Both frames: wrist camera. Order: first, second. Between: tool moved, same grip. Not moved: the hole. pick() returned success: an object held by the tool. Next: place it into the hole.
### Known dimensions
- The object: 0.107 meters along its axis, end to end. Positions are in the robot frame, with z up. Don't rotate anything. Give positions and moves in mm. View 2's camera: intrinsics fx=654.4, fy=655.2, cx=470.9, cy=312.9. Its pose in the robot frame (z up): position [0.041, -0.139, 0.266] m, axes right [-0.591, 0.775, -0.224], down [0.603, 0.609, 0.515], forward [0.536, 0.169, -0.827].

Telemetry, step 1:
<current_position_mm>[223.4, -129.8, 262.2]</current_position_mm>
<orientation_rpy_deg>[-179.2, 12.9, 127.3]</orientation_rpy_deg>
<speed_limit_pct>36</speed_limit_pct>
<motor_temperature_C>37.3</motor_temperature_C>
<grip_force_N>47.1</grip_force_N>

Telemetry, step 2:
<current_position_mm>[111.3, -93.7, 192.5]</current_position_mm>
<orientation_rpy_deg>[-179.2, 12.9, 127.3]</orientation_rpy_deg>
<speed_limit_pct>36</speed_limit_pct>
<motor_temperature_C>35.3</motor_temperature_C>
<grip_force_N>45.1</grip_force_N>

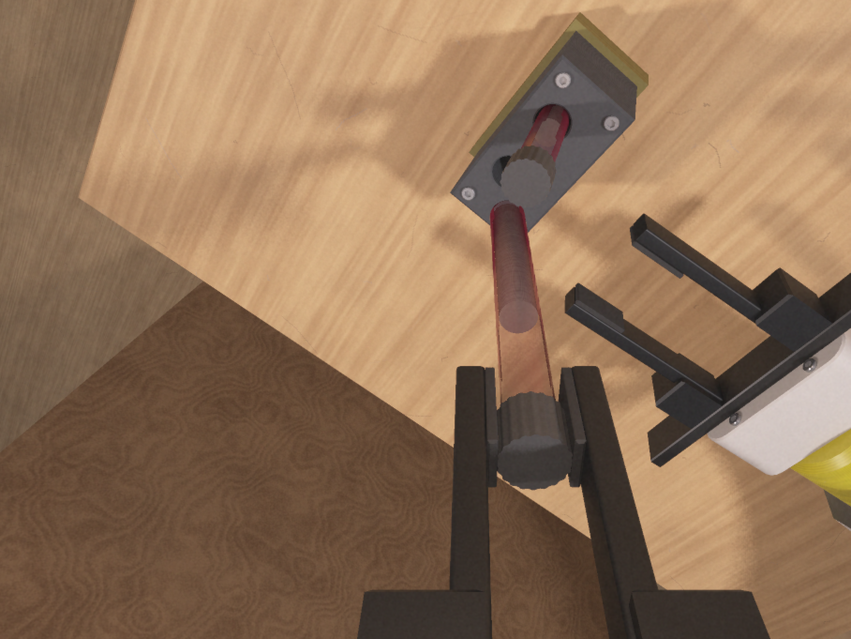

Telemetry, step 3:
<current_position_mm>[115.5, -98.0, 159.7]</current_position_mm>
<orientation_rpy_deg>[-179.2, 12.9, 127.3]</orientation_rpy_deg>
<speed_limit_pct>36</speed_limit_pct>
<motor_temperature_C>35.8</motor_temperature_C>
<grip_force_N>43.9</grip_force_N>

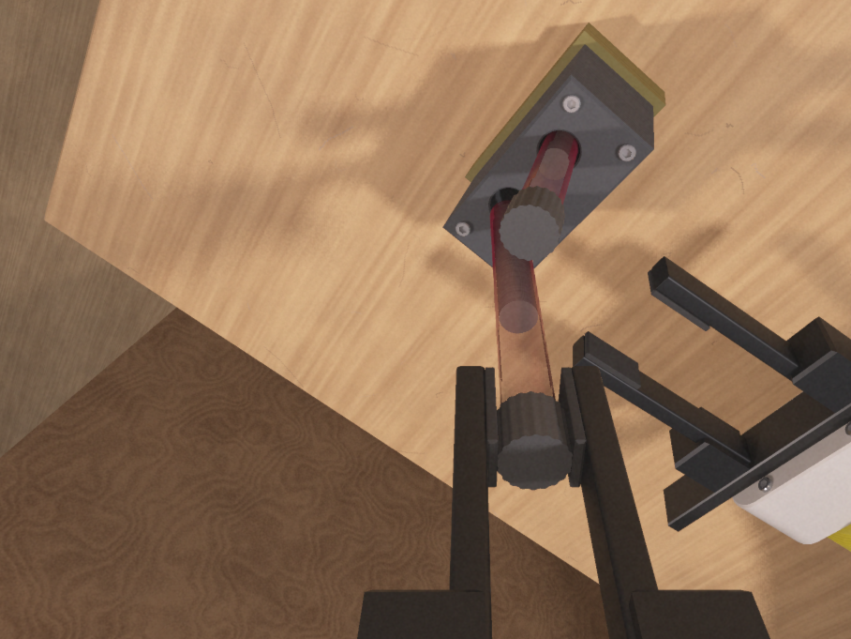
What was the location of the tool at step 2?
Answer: [111.3, -93.7, 192.5]
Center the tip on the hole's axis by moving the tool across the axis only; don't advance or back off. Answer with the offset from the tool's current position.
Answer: [-0.8, -0.8, 0.0]
